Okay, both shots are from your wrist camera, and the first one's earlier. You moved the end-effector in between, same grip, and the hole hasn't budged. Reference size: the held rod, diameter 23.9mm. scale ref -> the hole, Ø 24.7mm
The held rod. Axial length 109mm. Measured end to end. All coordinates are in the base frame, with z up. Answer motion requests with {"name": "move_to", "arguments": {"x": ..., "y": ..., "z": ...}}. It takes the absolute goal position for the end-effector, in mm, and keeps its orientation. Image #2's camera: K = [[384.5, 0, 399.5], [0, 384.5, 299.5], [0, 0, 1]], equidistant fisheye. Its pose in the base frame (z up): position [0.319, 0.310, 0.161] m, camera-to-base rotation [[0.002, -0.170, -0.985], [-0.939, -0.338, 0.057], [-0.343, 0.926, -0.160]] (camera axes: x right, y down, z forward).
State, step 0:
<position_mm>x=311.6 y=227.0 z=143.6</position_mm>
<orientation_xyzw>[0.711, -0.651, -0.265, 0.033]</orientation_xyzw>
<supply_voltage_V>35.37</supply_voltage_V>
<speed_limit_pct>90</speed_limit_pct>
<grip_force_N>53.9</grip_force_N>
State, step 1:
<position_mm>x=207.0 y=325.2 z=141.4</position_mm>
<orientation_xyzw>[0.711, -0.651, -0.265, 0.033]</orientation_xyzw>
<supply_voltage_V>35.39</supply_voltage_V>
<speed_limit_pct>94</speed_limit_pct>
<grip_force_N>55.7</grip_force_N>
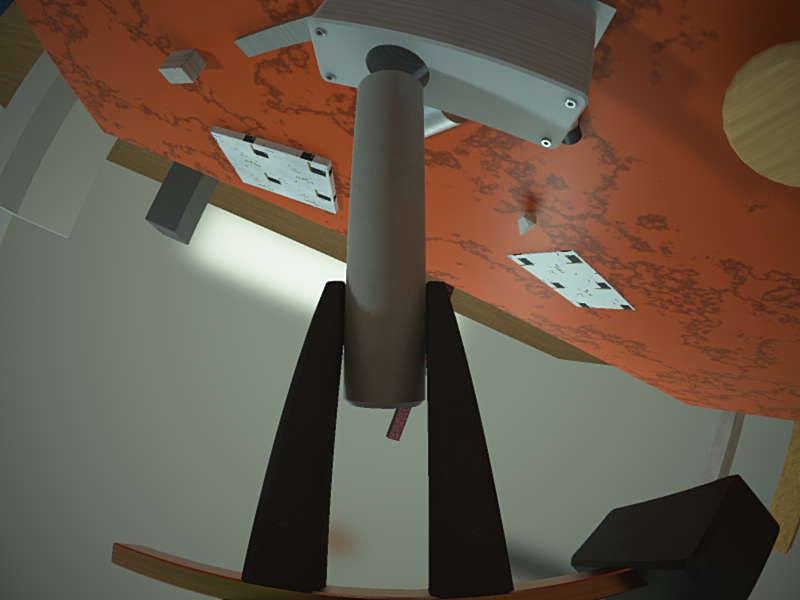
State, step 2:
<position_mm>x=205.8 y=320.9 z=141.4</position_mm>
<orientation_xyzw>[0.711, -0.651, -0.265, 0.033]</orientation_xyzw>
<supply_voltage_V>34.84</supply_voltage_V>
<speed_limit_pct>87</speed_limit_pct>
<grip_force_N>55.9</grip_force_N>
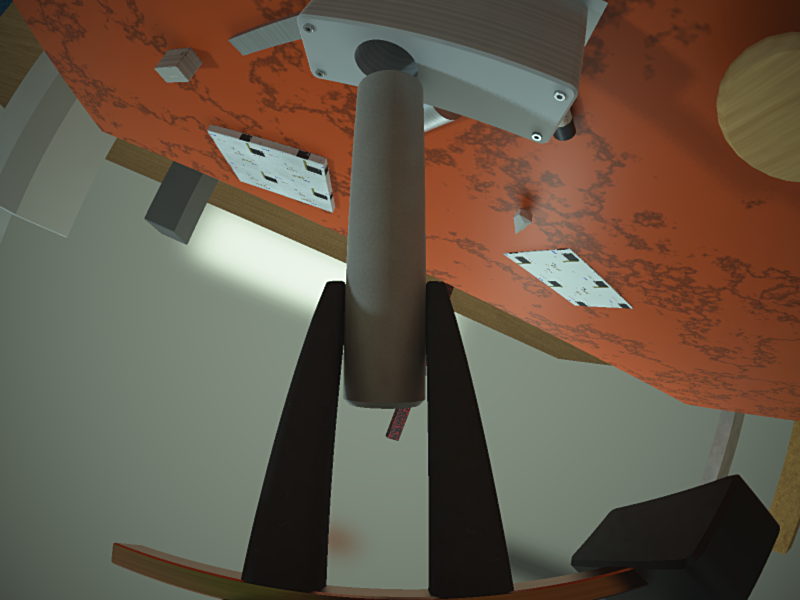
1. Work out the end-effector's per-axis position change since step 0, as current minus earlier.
x=-105.8 y=93.9 z=-2.2
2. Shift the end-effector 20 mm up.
{"name": "move_to", "arguments": {"x": 205.8, "y": 320.9, "z": 161.4}}
